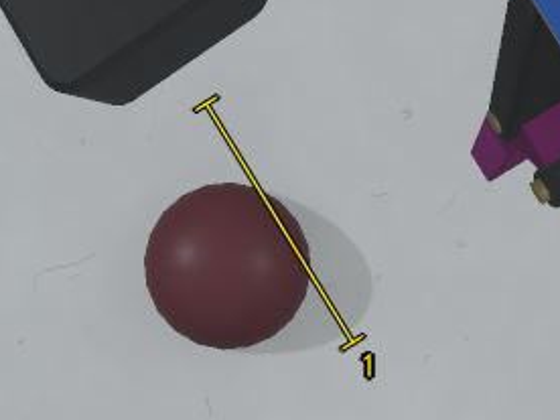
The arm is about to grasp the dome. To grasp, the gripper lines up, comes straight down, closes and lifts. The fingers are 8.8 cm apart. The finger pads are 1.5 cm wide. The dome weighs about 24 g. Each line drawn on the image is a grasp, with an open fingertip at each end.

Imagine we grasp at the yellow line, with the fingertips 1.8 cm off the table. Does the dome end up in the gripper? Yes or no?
No
